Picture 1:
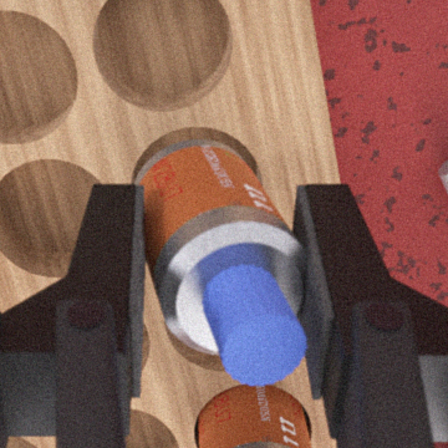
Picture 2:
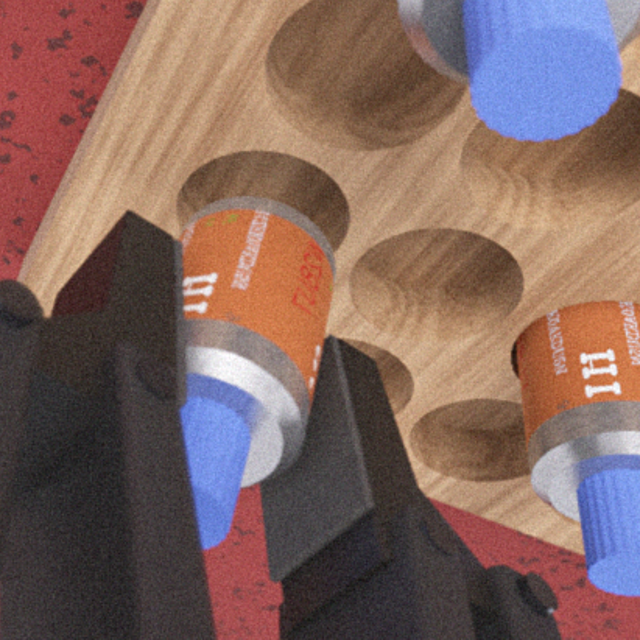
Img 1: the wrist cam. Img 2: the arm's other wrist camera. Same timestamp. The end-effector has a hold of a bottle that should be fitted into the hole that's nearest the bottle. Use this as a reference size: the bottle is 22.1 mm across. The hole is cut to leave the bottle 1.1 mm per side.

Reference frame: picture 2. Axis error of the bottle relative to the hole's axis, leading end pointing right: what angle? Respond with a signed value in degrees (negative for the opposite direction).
6
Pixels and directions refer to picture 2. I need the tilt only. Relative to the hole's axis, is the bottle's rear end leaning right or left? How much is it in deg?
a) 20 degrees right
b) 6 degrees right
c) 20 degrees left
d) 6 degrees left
d
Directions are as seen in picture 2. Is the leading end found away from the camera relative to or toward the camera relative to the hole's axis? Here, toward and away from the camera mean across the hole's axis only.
Away
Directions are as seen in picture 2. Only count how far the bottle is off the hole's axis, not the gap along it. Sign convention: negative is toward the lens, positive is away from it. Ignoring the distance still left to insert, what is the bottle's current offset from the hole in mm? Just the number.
2.0
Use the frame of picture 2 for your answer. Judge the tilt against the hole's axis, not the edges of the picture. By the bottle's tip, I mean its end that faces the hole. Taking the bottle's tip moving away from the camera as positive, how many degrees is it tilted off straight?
9°
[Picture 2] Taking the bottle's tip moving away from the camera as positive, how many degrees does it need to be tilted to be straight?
-9°
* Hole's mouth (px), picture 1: [196, 189]
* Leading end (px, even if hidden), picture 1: [190, 192]
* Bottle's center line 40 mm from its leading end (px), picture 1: [251, 321]
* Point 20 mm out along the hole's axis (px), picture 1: [199, 235]
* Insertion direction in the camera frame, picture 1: [0.03, -0.35, 0.94]
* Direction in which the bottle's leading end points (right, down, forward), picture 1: [-0.15, -0.41, 0.90]
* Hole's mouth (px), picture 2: [261, 217]
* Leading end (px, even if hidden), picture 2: [256, 256]
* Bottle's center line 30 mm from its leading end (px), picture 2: [210, 406]
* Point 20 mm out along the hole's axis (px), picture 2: [248, 325]
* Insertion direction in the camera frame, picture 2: [0.17, -0.72, 0.67]
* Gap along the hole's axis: 5.8 mm
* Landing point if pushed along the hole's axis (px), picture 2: [260, 227]
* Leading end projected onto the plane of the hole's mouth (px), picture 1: [190, 181]
